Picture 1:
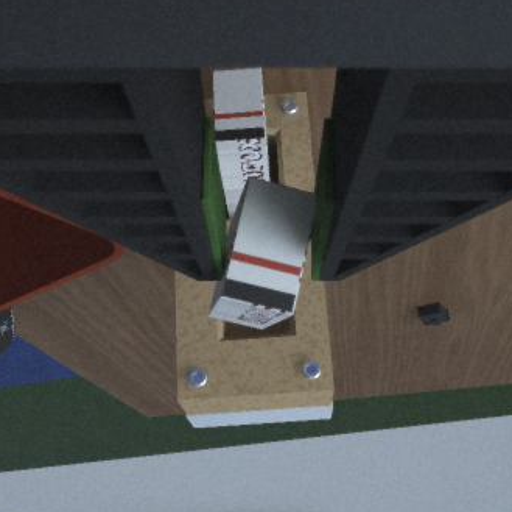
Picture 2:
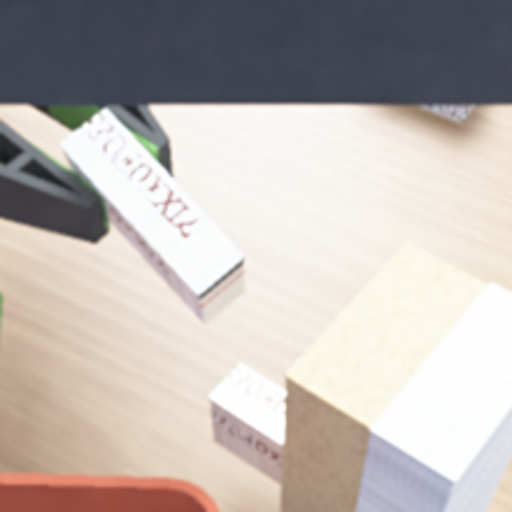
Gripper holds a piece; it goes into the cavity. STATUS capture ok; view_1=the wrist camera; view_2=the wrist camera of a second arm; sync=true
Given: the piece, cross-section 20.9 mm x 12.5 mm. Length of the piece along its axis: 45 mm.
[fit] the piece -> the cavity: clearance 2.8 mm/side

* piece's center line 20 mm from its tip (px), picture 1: (254, 265)
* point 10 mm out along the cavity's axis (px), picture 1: (251, 272)
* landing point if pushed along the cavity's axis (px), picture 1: (253, 322)

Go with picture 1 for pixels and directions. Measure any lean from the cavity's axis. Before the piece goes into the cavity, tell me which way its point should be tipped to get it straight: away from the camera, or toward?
Toward

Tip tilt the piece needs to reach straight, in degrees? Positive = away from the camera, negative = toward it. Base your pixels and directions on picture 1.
-17°

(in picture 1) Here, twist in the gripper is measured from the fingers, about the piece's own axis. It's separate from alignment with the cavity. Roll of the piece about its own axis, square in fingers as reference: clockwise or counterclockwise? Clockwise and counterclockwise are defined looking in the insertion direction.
clockwise
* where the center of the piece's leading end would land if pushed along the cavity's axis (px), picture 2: (343, 364)
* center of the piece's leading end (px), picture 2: (224, 293)
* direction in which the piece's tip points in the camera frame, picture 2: [0.67, 0.73, -0.12]
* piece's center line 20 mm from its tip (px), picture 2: (163, 227)

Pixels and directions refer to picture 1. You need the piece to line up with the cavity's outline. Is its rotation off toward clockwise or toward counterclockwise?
It's off toward clockwise.
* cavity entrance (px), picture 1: (254, 286)
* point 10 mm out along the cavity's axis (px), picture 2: (304, 367)
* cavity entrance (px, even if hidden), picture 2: (341, 390)
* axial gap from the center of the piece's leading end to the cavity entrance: 31.3 mm

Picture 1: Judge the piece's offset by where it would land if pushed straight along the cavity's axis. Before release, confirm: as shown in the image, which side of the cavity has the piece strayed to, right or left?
Left

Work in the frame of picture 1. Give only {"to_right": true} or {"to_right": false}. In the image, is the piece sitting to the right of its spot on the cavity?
{"to_right": false}

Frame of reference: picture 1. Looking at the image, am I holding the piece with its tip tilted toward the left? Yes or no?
Yes

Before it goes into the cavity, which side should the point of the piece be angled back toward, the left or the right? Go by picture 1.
It should be angled back toward the right.
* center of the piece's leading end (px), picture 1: (245, 278)

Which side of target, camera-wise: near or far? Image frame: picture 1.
Near.

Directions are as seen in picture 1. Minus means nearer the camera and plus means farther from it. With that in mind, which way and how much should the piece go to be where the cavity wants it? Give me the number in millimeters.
+10.1 mm

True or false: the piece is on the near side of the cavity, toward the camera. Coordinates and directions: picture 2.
True

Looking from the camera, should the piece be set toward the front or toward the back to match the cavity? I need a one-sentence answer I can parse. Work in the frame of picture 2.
It should be set toward the back.
